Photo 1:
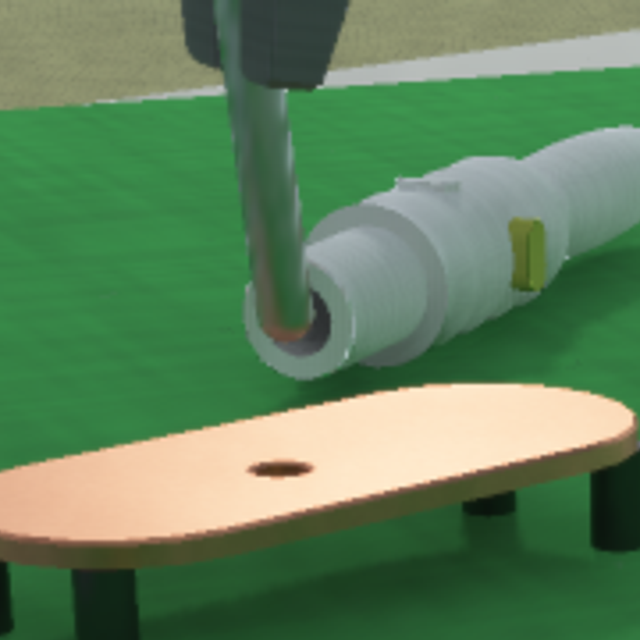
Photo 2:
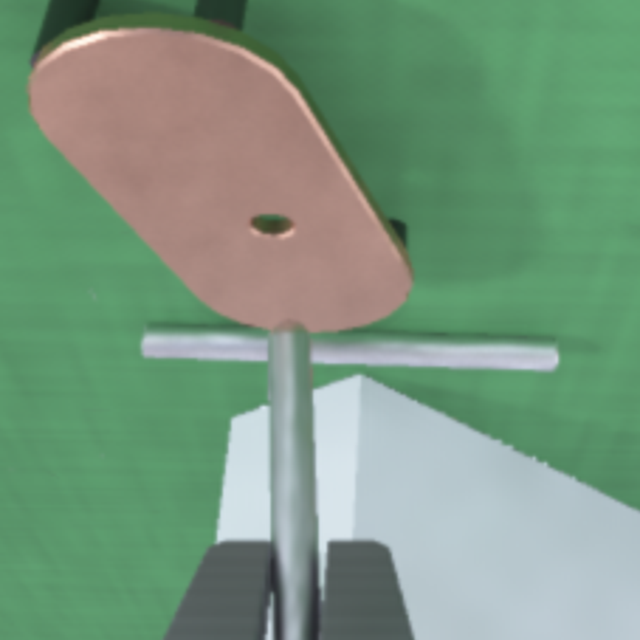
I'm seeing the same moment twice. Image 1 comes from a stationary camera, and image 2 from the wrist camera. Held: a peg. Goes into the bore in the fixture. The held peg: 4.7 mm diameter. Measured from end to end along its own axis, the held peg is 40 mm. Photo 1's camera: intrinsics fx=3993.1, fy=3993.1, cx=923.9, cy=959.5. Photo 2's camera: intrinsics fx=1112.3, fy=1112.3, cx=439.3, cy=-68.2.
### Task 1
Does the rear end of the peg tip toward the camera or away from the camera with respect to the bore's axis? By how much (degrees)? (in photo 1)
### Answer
Toward, 9°

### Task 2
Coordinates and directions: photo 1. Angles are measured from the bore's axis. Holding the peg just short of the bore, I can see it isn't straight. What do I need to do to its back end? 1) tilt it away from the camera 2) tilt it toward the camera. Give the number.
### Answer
1

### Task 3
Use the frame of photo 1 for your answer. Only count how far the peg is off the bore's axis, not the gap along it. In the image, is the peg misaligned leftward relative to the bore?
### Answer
No

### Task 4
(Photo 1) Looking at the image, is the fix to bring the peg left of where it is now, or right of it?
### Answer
The fix is to bring it left.
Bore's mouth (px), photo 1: [280, 469]
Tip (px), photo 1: [288, 339]
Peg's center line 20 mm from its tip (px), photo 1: [256, 102]
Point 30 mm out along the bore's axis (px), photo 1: [262, 105]
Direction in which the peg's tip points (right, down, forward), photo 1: [0.05, 0.86, 0.50]
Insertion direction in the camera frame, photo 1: [-0.01, 0.93, 0.36]
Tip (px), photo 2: [288, 320]
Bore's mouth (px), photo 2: [271, 226]
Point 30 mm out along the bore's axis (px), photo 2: [239, 502]
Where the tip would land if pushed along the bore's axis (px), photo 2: [298, 226]
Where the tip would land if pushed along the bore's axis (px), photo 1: [295, 477]

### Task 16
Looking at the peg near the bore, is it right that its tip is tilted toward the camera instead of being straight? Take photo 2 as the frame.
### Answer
Yes

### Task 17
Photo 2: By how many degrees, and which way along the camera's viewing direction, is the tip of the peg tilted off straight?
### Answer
6° toward the camera

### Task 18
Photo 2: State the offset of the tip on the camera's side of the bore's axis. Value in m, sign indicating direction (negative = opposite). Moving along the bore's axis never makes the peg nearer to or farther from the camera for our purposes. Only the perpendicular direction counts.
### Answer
0.000
